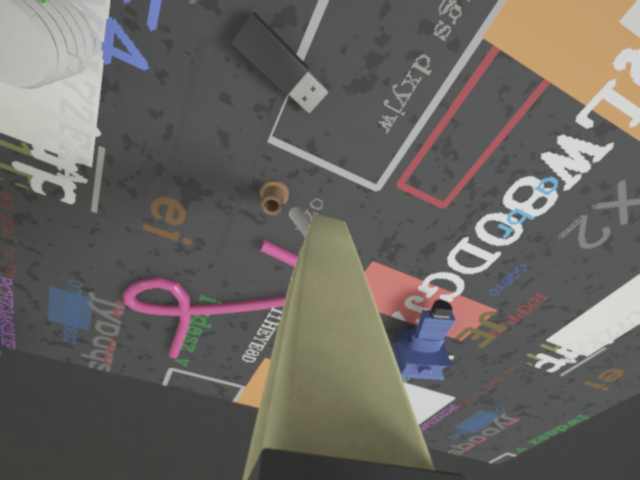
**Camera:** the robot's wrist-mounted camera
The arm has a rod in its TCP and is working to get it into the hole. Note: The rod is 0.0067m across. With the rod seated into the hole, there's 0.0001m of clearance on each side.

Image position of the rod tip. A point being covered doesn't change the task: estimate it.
(295, 212)

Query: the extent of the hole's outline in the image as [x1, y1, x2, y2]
[264, 200, 278, 212]

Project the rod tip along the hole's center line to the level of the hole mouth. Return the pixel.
(295, 207)

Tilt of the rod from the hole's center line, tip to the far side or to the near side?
Far side

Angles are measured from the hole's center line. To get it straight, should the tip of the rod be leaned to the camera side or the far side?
Lean it 18° to the camera side.

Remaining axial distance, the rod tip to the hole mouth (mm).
5 mm

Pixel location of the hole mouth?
(271, 206)

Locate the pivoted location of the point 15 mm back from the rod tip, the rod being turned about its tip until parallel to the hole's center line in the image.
(293, 231)

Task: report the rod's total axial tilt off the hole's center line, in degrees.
23°
